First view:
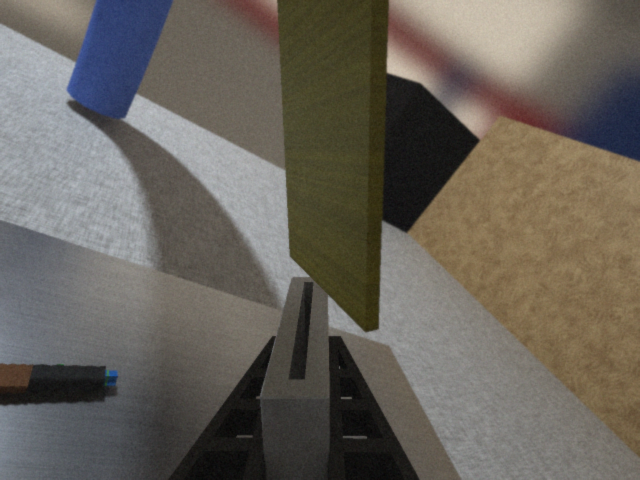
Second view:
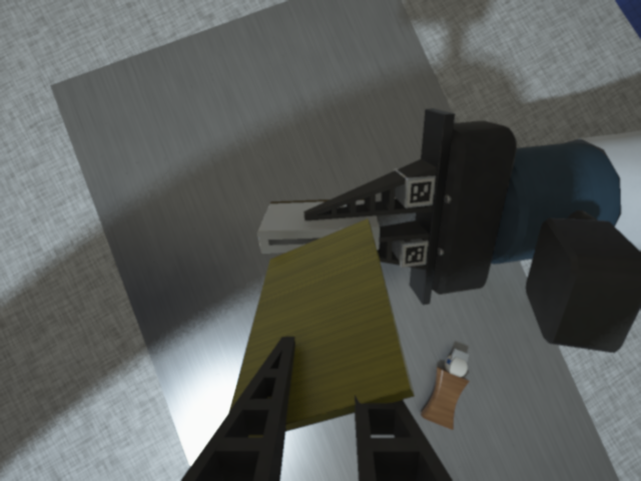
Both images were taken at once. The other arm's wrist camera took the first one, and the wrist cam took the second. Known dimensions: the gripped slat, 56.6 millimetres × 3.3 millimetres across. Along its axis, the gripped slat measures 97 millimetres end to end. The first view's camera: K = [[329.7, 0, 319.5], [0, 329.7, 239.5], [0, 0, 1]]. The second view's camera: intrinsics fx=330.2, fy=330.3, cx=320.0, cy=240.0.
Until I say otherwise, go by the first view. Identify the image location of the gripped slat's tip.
[322, 284]
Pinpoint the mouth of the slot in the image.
[304, 317]
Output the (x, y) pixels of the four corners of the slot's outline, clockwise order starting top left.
[304, 281], [313, 281], [304, 379], [288, 379]
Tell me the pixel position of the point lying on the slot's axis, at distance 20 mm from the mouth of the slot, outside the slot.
[303, 255]
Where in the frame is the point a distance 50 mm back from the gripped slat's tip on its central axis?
[319, 101]
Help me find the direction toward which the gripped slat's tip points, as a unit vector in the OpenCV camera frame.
[0.02, 0.96, 0.27]
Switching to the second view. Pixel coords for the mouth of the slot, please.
[318, 240]
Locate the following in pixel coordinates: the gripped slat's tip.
[318, 241]
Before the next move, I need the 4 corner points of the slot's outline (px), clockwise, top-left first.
[268, 239], [369, 236], [369, 242], [268, 245]
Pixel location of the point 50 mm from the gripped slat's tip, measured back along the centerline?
[315, 304]
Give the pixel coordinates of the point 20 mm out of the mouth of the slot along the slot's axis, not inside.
[317, 259]
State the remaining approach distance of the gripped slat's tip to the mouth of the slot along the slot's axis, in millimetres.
11 mm
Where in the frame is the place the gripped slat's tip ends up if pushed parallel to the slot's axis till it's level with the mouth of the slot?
[319, 231]
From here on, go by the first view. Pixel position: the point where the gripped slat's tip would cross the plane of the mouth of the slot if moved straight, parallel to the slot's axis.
[322, 318]
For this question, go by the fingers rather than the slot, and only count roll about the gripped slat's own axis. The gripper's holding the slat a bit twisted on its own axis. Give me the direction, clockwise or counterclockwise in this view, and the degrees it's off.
Counterclockwise, 23°
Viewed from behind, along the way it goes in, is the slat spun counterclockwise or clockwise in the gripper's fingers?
counterclockwise
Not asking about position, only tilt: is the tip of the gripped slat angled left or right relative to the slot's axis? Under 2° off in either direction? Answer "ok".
ok
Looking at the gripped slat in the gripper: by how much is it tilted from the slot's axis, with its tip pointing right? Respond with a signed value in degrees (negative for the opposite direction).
1
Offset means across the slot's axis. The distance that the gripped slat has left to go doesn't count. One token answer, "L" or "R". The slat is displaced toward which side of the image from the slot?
R
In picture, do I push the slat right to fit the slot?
No
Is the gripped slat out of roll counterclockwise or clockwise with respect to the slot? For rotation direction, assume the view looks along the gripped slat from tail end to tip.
Counterclockwise
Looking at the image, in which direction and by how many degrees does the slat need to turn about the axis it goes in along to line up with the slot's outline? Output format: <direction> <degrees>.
clockwise 23
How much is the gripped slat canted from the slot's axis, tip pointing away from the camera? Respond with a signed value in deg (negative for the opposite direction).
1
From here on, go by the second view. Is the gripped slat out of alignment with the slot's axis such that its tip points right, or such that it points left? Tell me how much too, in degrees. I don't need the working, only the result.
Left, 1°
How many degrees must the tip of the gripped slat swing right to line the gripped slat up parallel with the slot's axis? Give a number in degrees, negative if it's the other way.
1
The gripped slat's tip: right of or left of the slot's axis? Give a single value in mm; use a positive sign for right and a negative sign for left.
0
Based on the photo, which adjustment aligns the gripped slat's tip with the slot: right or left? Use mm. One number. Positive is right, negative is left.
0
